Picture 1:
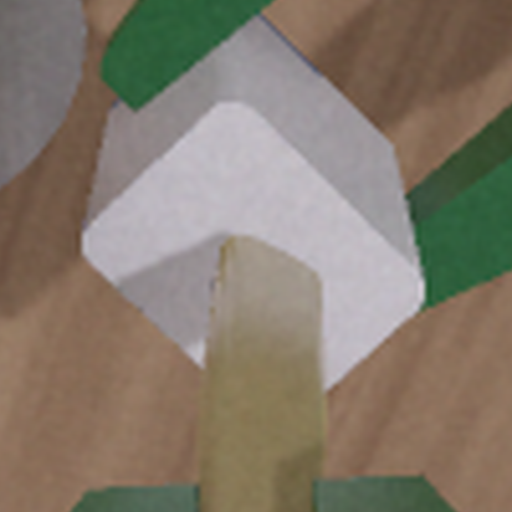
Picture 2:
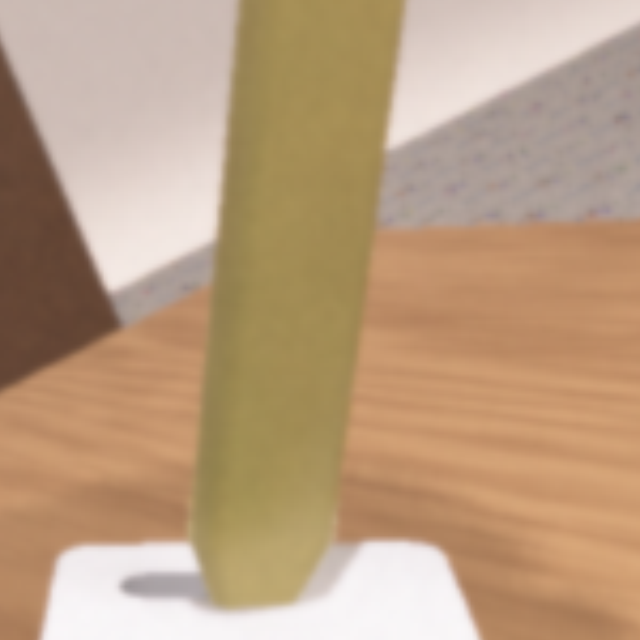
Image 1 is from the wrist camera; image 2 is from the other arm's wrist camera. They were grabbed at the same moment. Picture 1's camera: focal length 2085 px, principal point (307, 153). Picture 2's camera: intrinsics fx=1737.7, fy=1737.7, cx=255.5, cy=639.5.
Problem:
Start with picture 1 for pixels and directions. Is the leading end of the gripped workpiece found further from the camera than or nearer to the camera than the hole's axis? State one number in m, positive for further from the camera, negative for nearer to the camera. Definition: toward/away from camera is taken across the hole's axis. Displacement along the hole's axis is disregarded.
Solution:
-0.0047

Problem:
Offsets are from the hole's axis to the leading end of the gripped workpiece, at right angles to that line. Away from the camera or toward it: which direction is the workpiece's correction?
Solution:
Away from the camera.

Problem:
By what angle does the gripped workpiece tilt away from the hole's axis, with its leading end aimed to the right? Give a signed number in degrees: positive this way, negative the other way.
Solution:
1

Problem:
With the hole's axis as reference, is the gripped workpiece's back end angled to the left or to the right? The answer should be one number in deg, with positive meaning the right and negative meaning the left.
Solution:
-1

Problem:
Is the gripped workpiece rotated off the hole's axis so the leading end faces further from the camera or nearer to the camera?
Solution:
Further

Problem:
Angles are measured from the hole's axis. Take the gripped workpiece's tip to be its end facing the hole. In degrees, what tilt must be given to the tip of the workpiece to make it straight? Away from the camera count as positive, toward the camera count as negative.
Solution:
-7°

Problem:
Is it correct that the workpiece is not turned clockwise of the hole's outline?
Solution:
Yes

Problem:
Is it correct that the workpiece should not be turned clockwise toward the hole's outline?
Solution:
No
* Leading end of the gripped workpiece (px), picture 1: (271, 257)
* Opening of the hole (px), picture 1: (263, 309)
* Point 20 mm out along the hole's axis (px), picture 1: (266, 408)
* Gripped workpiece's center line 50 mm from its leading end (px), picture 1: (260, 458)
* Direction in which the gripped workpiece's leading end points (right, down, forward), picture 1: [0.00, -0.19, 0.98]
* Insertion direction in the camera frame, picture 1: [-0.03, -0.30, 0.95]
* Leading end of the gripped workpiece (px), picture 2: (254, 600)
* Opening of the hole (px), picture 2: (203, 584)
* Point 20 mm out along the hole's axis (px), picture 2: (200, 252)
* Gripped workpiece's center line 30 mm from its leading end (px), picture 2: (315, 70)
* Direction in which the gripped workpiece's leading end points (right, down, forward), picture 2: [-0.10, 0.89, 0.43]
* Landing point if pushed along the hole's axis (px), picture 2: (254, 606)
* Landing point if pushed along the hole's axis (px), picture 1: (271, 256)

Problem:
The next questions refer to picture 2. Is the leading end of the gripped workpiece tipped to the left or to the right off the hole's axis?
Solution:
Left

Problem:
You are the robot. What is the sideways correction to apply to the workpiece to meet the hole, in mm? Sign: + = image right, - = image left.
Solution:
-3.0 mm

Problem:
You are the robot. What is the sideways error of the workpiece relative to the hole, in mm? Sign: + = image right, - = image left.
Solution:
+3.0 mm

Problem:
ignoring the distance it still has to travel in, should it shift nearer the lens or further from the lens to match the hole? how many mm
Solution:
further from the lens, 3.7 mm

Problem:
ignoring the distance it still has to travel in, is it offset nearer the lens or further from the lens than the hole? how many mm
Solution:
nearer the lens, 3.7 mm
